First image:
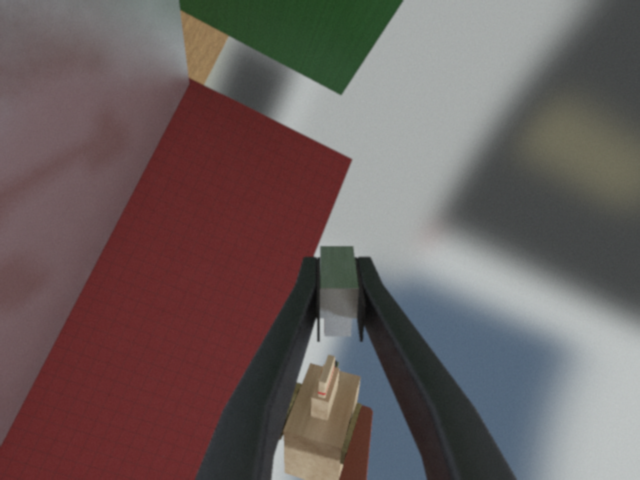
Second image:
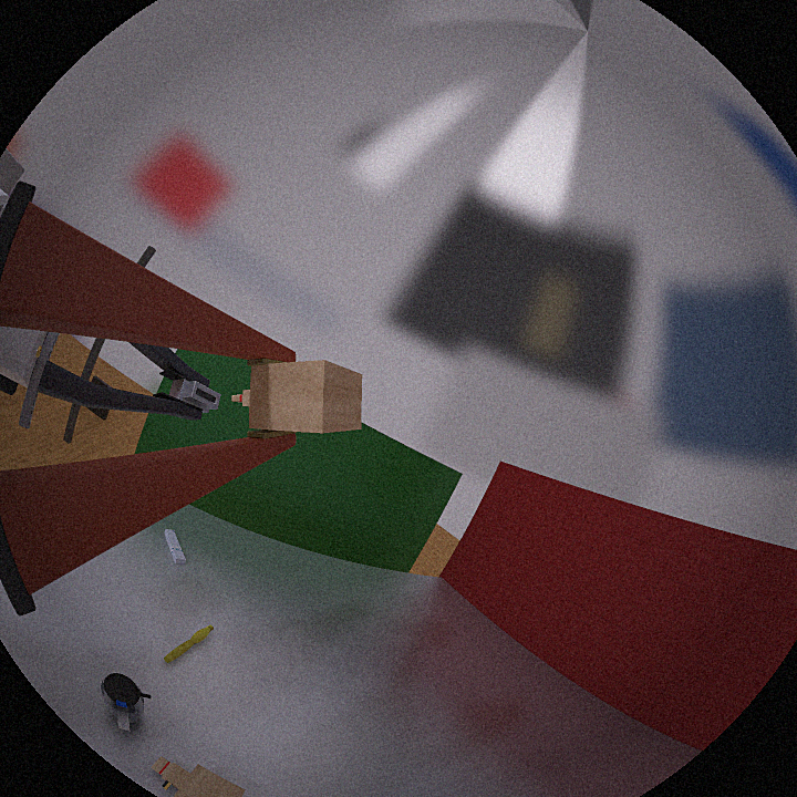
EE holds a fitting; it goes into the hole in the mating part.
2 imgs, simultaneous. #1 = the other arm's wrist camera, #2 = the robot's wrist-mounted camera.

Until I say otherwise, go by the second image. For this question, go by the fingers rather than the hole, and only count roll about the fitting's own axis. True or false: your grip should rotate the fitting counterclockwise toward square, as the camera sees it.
True
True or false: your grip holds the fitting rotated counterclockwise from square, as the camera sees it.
False
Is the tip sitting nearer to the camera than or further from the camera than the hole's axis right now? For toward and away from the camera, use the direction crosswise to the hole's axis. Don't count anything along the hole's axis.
nearer
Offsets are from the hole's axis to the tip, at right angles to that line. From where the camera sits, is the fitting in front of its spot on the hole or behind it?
in front
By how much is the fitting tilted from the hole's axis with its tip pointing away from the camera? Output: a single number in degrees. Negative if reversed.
1
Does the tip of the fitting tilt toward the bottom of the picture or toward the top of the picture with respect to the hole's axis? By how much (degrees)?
up, 2°
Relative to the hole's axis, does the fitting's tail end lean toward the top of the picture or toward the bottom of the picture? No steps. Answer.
down
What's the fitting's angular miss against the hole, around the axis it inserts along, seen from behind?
17 degrees counterclockwise
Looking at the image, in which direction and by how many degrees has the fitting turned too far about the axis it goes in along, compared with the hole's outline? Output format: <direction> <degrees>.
counterclockwise 17
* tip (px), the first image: (327, 368)
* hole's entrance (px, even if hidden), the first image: (336, 315)
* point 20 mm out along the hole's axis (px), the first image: (335, 350)
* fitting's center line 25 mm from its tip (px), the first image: (324, 403)
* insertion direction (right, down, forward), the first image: [0.00, -0.83, -0.55]
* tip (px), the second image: (242, 399)
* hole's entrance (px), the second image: (207, 395)
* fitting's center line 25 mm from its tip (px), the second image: (279, 399)
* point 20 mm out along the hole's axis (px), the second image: (229, 394)
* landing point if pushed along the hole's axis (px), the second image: (205, 401)
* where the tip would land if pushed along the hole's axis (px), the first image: (327, 315)
